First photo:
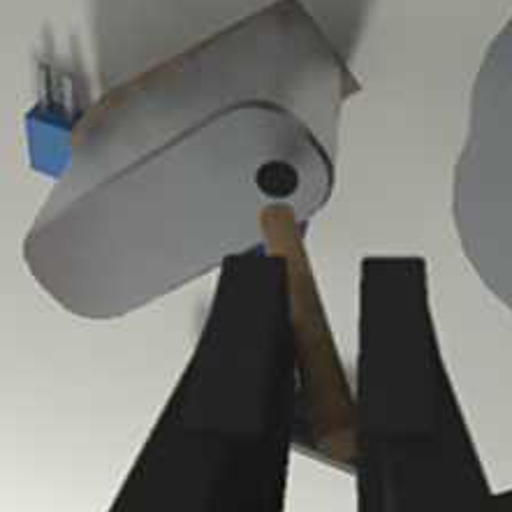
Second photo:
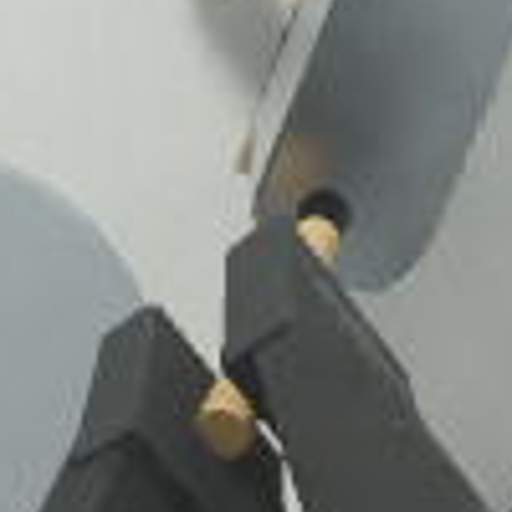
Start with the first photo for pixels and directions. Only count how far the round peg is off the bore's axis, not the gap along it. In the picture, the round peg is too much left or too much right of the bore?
Too much right
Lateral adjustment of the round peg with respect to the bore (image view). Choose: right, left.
Left
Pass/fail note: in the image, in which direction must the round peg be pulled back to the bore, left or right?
Left
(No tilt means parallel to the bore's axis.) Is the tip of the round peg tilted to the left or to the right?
The tip is tilted to the left.
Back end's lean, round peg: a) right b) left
a
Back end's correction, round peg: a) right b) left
b
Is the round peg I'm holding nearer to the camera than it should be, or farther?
It's farther than it should be.
